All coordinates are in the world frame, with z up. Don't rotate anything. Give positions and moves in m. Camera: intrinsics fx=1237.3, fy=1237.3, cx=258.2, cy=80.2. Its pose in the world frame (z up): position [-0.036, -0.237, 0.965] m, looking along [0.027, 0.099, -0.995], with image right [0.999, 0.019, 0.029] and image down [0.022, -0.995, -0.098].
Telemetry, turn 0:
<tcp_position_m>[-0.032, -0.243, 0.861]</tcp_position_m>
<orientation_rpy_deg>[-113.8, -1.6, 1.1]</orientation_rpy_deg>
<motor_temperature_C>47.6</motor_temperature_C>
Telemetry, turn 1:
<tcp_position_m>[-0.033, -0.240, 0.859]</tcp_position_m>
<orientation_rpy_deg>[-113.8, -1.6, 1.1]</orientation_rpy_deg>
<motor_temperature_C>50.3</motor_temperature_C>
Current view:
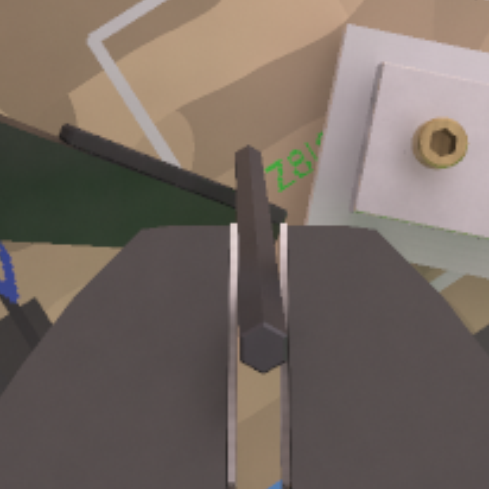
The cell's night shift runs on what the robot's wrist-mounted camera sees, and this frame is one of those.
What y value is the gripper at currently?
-0.240
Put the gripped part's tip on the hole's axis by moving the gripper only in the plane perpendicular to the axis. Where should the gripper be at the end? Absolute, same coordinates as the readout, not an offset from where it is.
[-0.006, -0.237, 0.859]
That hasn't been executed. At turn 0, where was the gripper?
[-0.032, -0.243, 0.861]
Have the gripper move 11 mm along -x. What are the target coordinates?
[-0.044, -0.240, 0.859]
